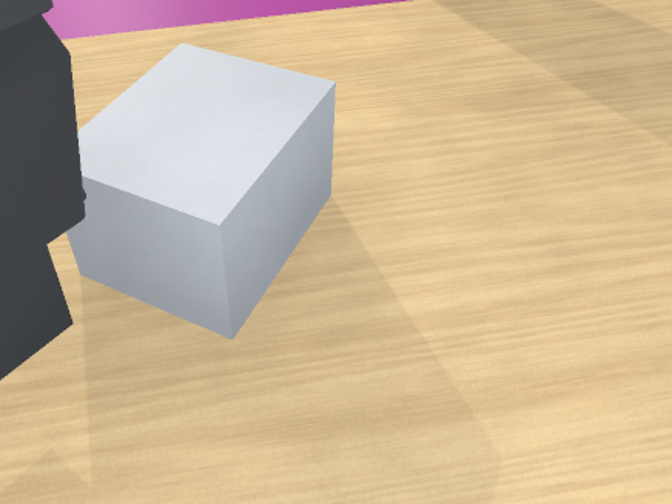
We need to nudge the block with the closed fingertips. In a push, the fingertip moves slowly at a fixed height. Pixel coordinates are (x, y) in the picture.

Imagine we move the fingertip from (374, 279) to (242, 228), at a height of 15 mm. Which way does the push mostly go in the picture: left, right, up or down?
left

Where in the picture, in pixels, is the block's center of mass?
(205, 180)

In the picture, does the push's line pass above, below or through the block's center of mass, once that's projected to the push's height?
Below it

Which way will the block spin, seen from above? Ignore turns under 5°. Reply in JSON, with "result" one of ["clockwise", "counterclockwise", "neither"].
{"result": "clockwise"}
